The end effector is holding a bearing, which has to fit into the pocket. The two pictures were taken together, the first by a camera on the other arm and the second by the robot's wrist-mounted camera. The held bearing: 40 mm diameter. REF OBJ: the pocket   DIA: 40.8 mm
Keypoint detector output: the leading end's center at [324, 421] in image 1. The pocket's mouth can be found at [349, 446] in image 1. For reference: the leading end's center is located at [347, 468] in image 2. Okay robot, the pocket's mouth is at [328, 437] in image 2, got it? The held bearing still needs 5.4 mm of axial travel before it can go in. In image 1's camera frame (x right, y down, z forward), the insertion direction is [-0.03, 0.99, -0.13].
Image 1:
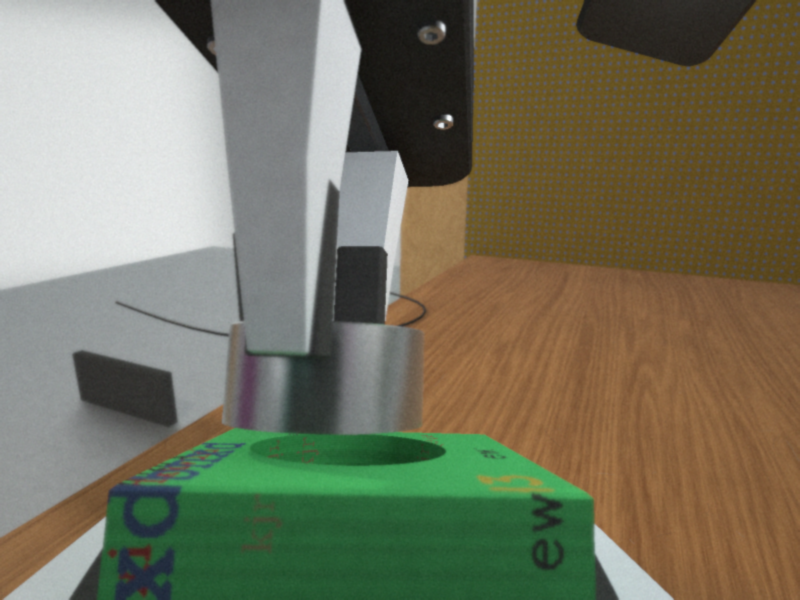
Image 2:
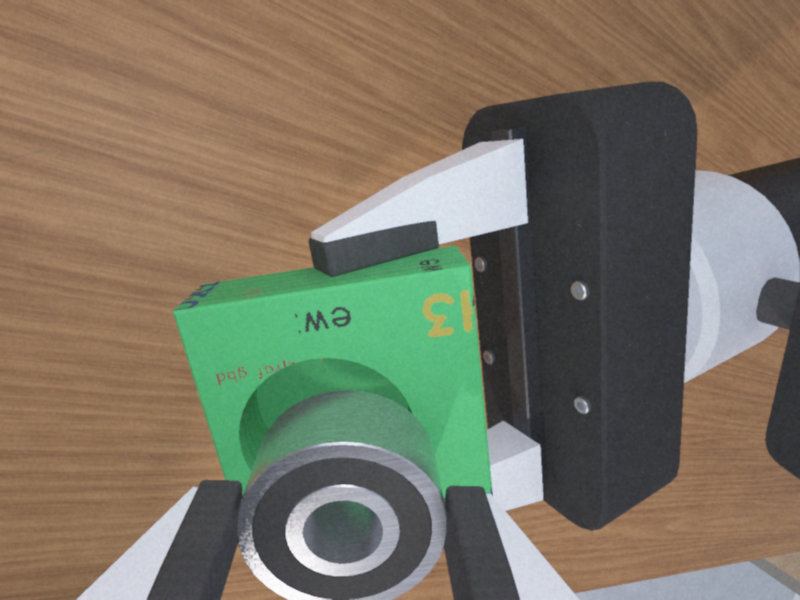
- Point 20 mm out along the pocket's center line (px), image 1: [354, 351]
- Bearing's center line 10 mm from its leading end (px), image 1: [327, 372]
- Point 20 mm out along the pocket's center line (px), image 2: [320, 497]
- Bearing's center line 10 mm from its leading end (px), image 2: [345, 500]
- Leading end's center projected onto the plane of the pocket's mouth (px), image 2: [348, 454]
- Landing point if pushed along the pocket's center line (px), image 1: [323, 448]
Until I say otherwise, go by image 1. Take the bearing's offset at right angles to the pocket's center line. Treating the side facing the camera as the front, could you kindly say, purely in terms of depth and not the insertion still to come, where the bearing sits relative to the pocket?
In front of it
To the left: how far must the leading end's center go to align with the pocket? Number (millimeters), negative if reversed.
-5
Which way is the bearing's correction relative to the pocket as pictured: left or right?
Right
